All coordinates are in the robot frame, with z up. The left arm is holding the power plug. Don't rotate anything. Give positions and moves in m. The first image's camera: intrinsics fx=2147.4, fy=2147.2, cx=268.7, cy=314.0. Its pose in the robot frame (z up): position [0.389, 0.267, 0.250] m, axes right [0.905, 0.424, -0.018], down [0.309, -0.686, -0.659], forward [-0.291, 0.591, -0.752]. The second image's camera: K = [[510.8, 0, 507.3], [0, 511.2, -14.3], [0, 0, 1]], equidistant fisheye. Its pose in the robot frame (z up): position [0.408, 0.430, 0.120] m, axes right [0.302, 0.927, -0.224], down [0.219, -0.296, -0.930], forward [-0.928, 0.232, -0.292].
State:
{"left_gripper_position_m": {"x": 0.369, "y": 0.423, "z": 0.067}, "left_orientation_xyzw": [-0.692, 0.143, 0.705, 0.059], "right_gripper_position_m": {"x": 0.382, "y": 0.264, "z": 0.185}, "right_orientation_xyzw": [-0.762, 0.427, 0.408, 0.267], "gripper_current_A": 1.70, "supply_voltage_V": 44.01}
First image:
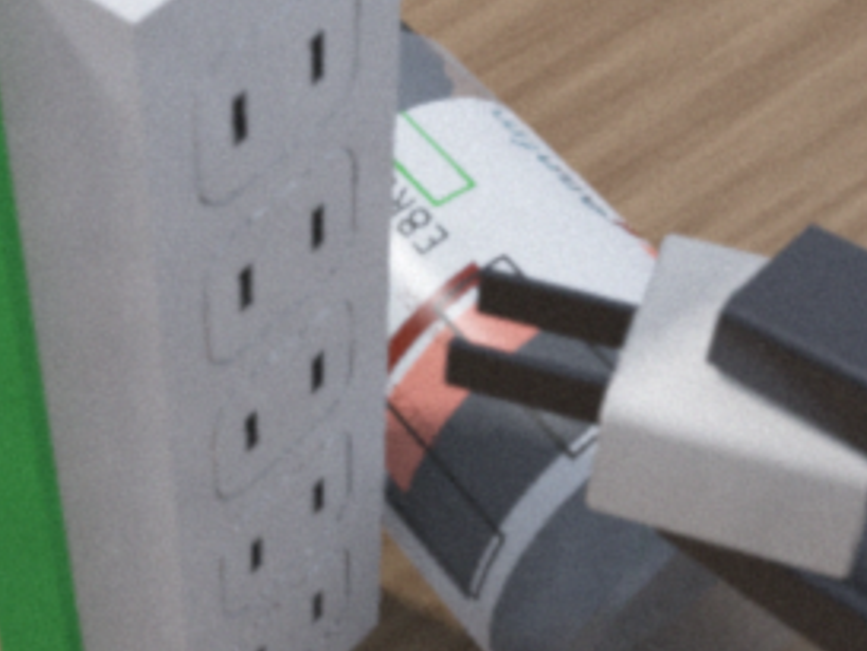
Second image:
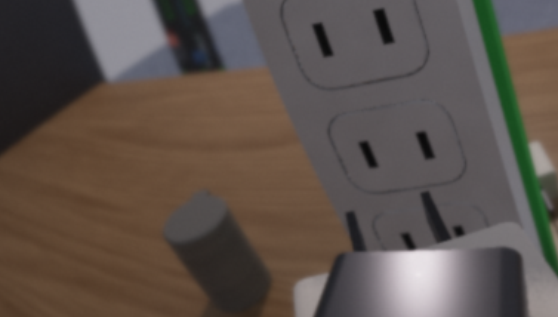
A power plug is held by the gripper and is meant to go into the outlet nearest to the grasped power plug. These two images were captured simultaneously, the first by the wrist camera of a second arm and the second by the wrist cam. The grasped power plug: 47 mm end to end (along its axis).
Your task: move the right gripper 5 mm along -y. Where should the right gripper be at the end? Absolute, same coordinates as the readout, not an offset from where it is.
{"x": 0.382, "y": 0.259, "z": 0.185}
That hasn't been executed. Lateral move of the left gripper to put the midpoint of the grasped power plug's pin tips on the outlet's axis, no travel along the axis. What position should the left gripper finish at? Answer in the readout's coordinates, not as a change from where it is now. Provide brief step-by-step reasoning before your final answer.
Now at {"x": 0.369, "y": 0.423, "z": 0.067}
Move by {"x": -0.001, "y": -0.004, "z": -0.003}
x: 0.369 - 0.001 = 0.368
y: 0.423 - 0.004 = 0.419
z: 0.067 - 0.003 = 0.064
=> {"x": 0.368, "y": 0.419, "z": 0.064}
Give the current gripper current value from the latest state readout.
1.70 A
